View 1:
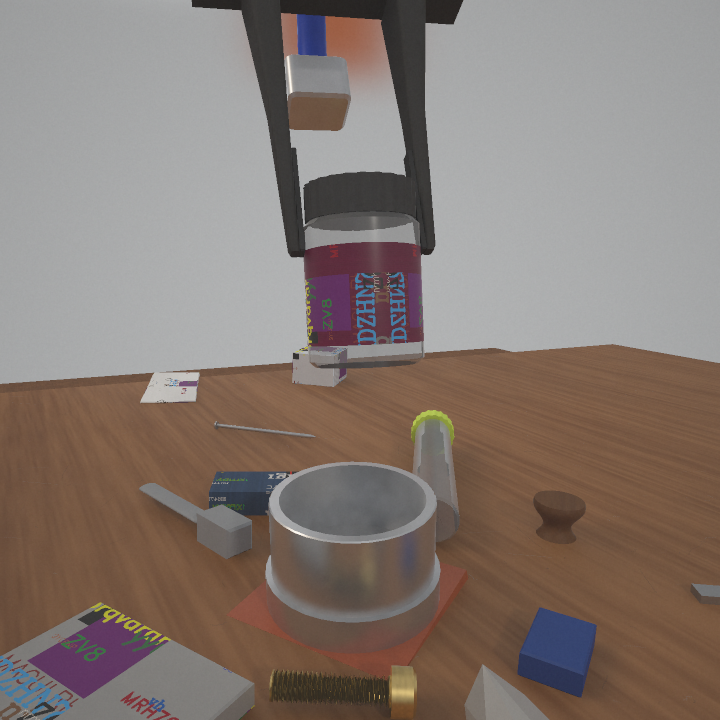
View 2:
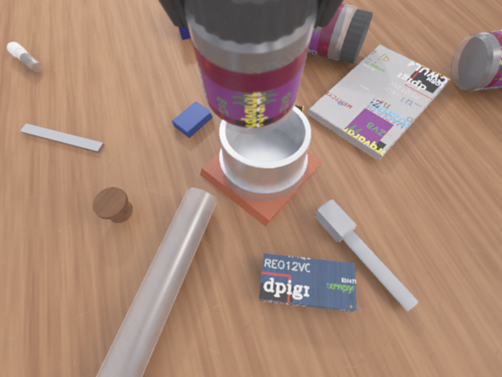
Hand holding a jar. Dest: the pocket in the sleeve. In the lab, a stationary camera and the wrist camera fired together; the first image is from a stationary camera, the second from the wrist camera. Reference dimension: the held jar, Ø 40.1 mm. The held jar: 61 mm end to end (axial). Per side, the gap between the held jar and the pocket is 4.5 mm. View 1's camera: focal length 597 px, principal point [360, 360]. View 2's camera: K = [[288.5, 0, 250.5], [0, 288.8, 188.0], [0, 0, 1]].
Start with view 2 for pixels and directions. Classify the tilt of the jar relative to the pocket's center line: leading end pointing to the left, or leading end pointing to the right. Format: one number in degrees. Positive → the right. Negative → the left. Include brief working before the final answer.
Leading end at [251, 97]
30 mm back along its center line: [251, 45]
If it were straight, that would be at [251, 33]
The difference has a component of 0.5 px to the right
At about 2.78 px/mm, that's 0.5 / 2.78 = 0.2 mm
Its back end leans asin(0.2 / 30) = 0° that way
Final answer: 0
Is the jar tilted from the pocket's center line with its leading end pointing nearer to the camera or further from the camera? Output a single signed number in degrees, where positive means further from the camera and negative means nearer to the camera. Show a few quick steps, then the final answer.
If it were straight, the jar would be seen about 48° from end-on
It's seen about 36° from end-on
Its back end leans 48 - 36 = 12° nearer to the camera, so its leading end points further from the camera
Final answer: +12
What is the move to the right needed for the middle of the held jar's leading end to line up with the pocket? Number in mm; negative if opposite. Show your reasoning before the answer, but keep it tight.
Leading end at [251, 97], pocket at [265, 129]
Gap along the axis ≈ 40.5 mm
Pushed straight in, it lands at [250, 152]
Its miss has a component of 13.6 px to the left
Scale that way ≈ 1.69 px/mm
Offset = 13.6 / 1.69 = 8.0 mm
Final answer: +8.0
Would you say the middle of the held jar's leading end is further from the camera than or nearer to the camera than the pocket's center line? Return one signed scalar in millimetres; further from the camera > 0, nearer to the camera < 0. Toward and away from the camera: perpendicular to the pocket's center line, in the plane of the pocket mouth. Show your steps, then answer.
View 2: leading end at [251, 97], pocket at [265, 129]
View 1: leading end at [366, 364], pocket at [352, 496]
Let g be the gap along the axis, d the offset away from view 2's camera, and s the offset to the right in view 2
s ≈ -8.0 mm
In view 2 it looks 13.9 mm out along the axis: 0.67 g + 0.74 d + 0.02 s = 13.9
In view 1 it looks 44.6 mm out along the axis: 0.89 g - 0.46 d - 0.08 s = 44.6
Solving: g = 40.3 mm, d = -17.5 mm
Final answer: -17.5
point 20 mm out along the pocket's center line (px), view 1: [352, 440]
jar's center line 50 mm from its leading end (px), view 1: [360, 219]
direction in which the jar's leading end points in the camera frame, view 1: [0.04, 1.00, 0.05]
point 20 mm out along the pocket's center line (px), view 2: [266, 104]
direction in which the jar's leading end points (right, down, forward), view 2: [0.00, 0.32, 0.95]
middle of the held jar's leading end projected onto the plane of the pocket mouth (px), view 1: [366, 471]
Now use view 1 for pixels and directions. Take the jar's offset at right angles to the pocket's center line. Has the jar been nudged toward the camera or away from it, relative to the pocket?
Away from it
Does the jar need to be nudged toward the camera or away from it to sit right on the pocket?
Toward it
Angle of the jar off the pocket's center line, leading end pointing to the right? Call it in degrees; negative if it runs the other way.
+2
